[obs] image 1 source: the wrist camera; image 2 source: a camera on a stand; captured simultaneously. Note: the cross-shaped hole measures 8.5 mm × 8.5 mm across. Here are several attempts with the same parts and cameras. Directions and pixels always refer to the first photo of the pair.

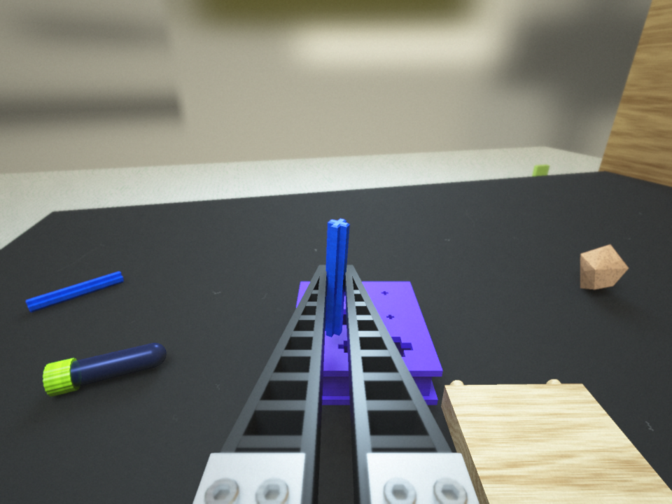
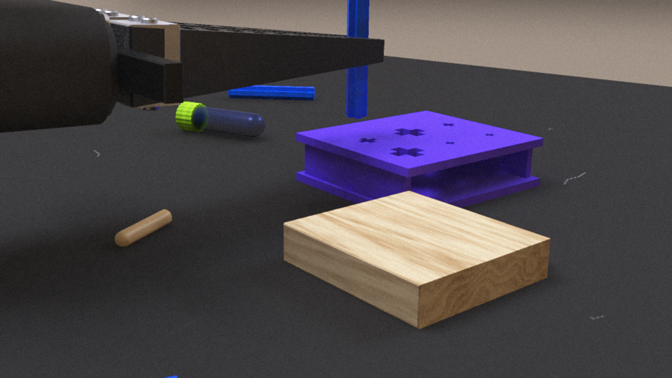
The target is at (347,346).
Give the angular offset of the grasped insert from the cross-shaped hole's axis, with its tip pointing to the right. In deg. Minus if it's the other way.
-3
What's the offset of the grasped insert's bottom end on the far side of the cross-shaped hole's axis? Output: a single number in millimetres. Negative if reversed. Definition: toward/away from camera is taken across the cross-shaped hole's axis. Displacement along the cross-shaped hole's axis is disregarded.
-0.3
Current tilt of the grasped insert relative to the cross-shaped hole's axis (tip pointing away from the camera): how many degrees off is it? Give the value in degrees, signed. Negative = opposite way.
2
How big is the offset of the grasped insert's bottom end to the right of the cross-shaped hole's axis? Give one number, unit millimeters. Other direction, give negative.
-7.0
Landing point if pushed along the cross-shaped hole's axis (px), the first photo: (332,346)

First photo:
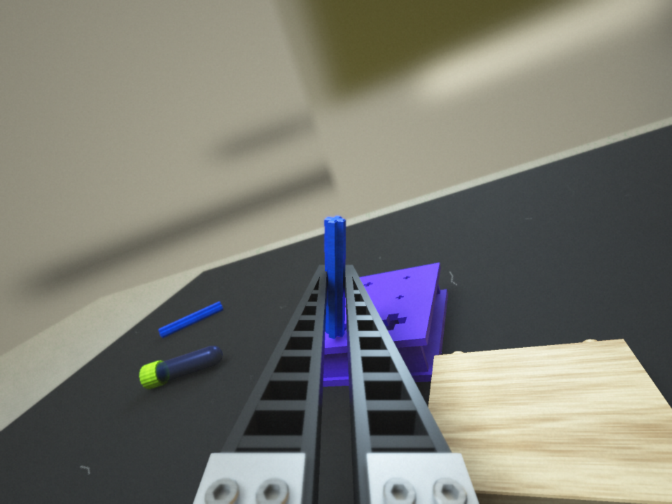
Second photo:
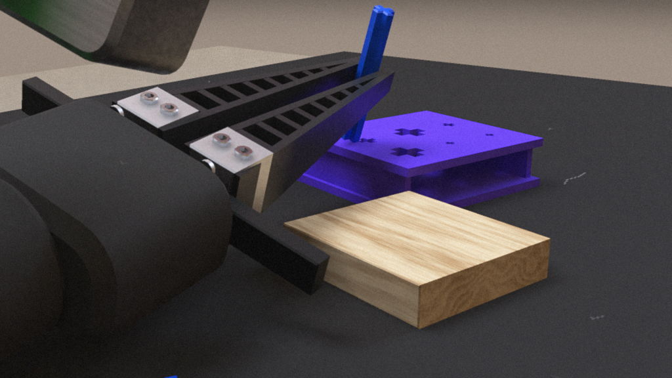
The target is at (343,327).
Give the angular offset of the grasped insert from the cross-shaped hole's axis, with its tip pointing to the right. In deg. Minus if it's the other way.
-17
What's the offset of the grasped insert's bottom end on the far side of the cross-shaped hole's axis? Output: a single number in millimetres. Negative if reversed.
-7.3
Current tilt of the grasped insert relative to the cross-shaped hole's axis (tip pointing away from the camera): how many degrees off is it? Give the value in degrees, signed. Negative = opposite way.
10
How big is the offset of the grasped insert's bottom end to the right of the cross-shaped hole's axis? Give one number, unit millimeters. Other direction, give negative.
-4.8
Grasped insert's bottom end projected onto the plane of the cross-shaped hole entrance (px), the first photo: (336,338)

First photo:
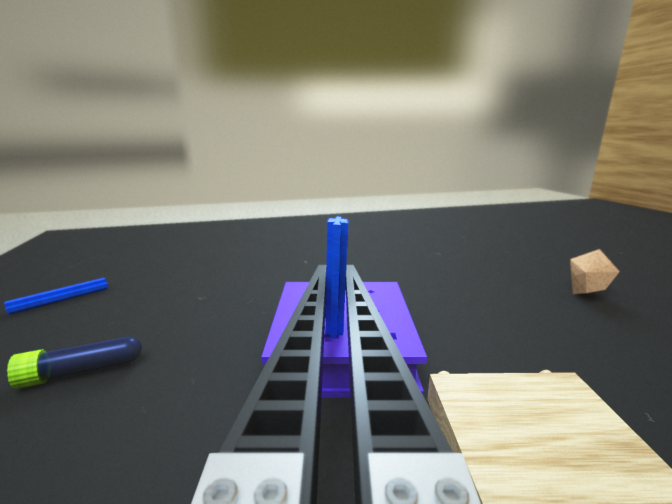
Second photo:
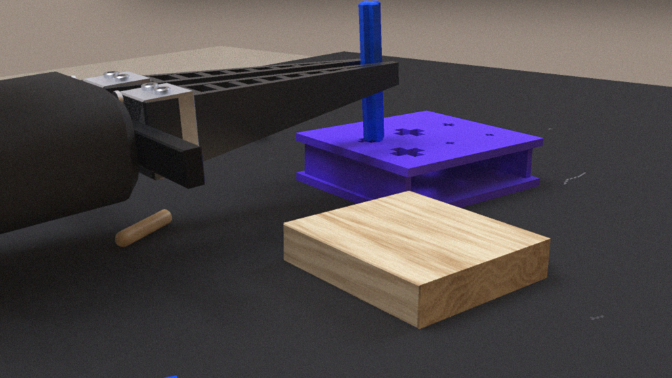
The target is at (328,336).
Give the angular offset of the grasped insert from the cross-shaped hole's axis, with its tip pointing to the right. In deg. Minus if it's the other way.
-2
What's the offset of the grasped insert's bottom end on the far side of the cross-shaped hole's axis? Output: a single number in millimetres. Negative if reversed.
1.3
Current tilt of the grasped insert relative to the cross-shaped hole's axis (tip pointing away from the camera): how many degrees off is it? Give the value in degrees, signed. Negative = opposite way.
5
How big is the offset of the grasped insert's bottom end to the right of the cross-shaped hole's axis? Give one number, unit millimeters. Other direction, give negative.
2.7
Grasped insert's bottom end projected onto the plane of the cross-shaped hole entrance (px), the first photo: (334,334)

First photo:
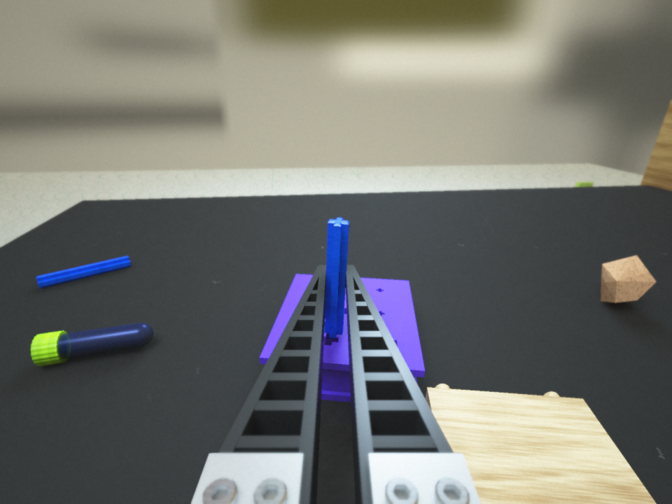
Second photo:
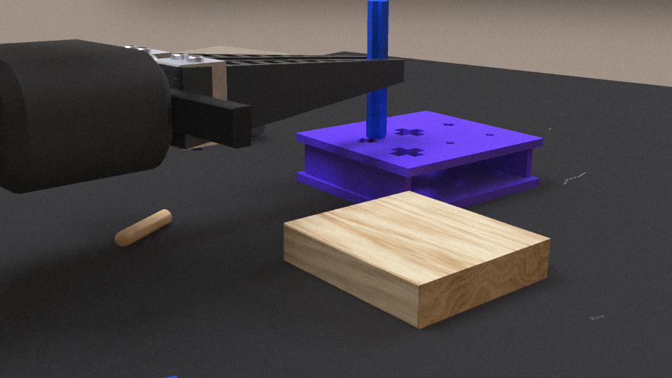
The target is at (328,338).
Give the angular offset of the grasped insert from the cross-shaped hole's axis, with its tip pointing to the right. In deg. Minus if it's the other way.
-1
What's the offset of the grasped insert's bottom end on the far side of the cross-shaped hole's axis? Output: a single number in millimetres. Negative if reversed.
3.0
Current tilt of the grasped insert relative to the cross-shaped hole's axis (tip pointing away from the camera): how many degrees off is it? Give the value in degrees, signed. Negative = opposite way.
2
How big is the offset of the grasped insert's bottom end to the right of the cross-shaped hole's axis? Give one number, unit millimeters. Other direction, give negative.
2.3
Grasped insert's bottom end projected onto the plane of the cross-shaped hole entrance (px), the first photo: (333,334)
